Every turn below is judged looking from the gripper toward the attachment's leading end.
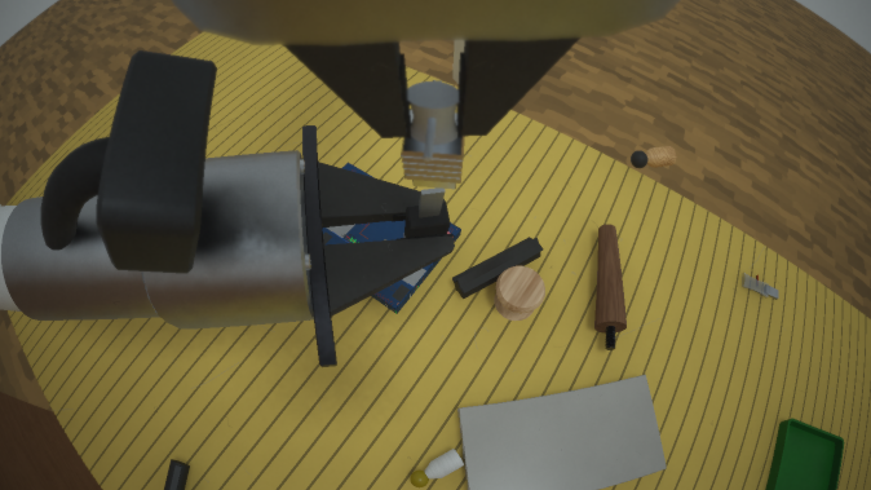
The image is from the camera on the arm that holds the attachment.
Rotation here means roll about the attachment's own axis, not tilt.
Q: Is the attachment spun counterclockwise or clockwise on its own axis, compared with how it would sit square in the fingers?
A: clockwise
